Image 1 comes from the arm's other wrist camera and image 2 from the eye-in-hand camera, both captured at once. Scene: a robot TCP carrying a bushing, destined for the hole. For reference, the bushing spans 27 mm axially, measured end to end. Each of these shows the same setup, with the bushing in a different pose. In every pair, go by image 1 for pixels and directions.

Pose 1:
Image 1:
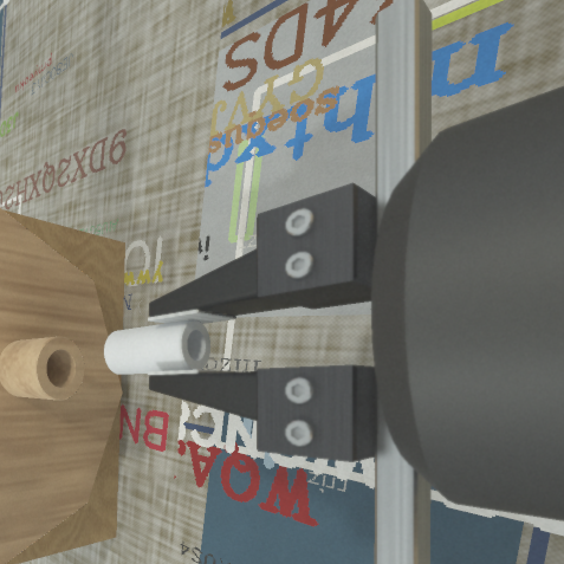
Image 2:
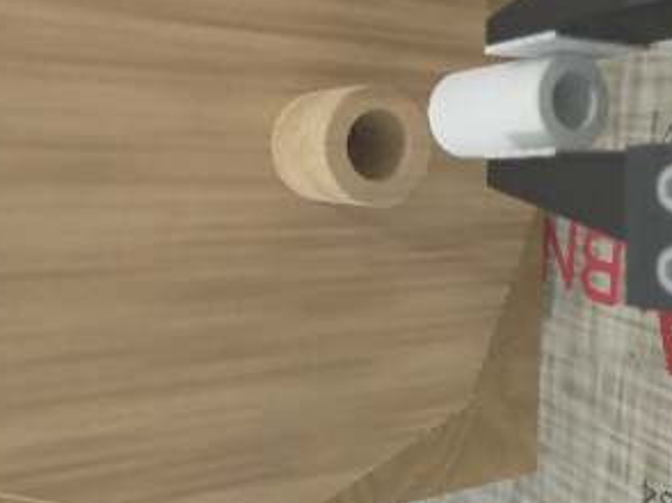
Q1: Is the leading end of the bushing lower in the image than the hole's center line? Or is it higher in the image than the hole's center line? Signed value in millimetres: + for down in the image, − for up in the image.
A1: -5
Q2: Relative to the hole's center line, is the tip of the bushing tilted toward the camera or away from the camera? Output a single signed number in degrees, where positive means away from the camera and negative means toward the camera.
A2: 0

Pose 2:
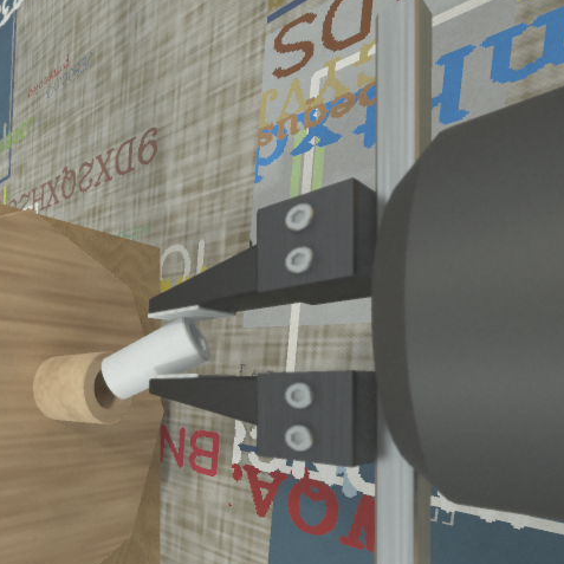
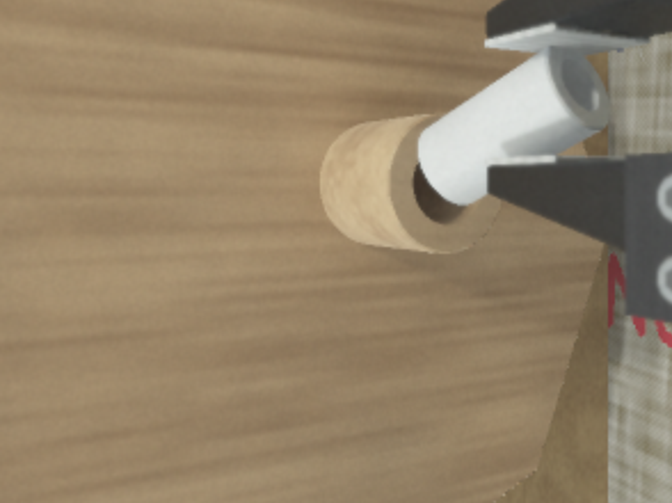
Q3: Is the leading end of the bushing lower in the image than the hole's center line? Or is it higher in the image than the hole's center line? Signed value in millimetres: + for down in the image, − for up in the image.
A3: -3
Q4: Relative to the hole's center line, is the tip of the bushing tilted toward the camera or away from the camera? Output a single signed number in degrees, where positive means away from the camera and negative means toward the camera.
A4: -15

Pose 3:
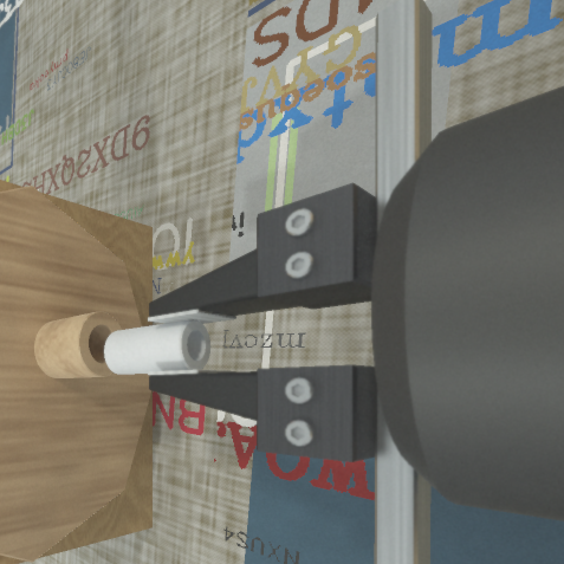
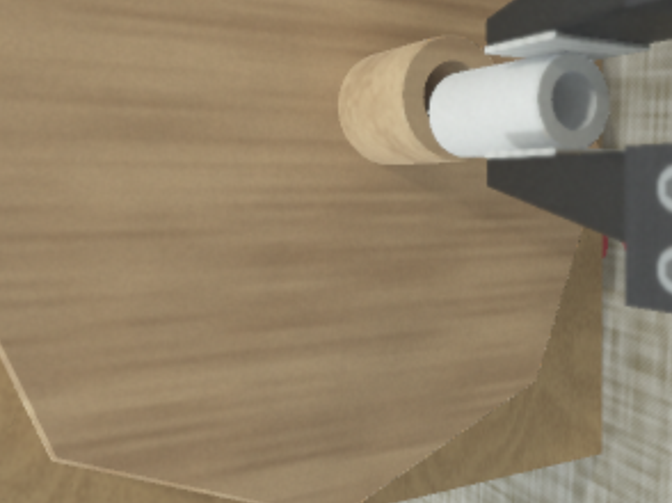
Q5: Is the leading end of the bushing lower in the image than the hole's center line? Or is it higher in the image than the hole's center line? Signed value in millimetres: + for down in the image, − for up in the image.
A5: 3
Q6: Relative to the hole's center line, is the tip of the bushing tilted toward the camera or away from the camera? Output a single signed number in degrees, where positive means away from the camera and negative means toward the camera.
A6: 0
